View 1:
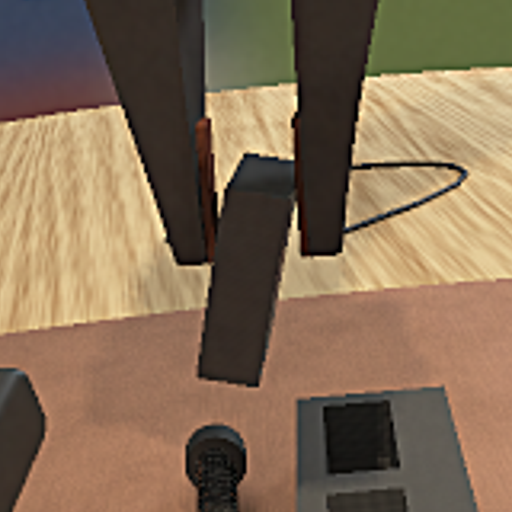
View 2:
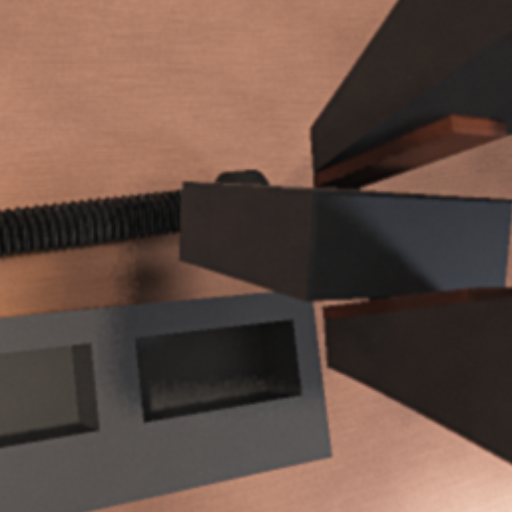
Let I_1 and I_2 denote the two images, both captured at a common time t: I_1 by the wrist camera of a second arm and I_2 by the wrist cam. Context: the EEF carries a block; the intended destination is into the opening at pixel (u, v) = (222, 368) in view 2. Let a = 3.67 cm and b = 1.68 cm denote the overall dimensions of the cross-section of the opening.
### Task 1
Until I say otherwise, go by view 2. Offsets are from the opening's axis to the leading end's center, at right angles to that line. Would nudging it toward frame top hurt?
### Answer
Yes

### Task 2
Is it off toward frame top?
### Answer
Yes

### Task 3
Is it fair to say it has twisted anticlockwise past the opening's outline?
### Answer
No

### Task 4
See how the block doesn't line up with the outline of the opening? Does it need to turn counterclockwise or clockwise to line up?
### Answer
counterclockwise

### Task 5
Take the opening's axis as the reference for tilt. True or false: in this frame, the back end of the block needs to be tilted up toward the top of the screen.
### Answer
True

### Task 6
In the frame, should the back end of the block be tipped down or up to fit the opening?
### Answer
up
